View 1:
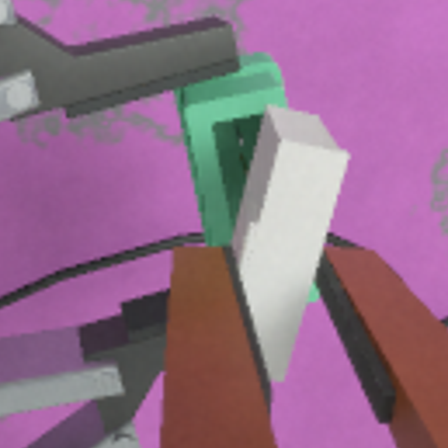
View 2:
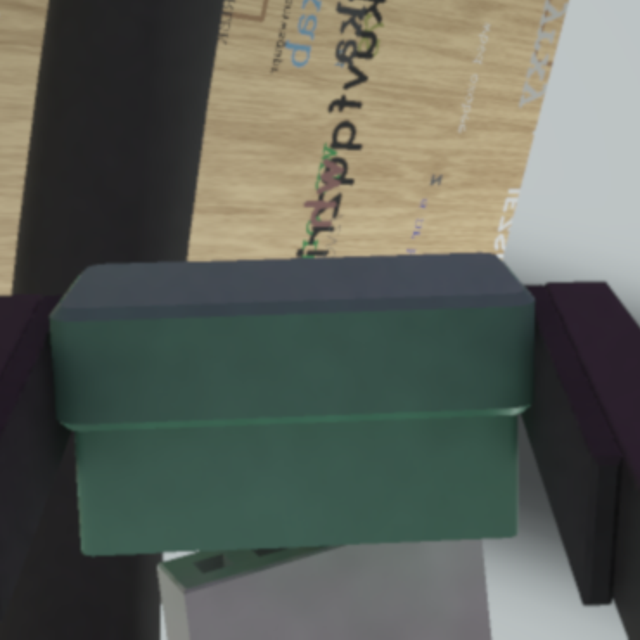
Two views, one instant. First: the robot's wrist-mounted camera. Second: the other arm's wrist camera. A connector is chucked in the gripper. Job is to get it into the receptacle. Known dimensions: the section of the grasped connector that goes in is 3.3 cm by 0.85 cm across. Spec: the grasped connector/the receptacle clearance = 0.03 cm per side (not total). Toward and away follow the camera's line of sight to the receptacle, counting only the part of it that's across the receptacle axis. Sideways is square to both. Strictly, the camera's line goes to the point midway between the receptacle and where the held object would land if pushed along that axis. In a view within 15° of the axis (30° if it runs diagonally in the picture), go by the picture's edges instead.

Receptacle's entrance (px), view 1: (254, 207)
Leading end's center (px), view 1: (267, 201)
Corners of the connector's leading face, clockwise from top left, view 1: (266, 104), (317, 115), (268, 293), (220, 282)
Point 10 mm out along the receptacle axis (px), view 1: (261, 230)
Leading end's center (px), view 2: (321, 531)
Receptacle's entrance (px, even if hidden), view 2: (300, 509)
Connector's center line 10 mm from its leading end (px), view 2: (332, 623)
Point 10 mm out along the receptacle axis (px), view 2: (303, 600)
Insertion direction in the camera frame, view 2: [-0.02, -0.98, -0.17]
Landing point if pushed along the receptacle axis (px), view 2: (320, 499)
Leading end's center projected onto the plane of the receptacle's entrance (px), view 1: (264, 194)

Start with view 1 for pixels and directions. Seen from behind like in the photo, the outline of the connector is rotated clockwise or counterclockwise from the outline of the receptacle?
clockwise

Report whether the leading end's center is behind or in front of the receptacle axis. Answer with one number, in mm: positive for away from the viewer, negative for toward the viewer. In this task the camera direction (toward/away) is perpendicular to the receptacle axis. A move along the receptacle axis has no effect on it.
-1.8

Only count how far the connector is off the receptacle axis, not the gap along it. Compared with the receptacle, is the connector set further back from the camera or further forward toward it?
Further forward

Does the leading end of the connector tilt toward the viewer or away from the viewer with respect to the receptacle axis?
Away

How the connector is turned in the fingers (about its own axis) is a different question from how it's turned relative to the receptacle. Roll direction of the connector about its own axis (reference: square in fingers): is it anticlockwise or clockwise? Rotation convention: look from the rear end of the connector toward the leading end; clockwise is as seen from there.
Clockwise

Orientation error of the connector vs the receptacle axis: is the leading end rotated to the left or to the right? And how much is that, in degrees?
Right, 3°
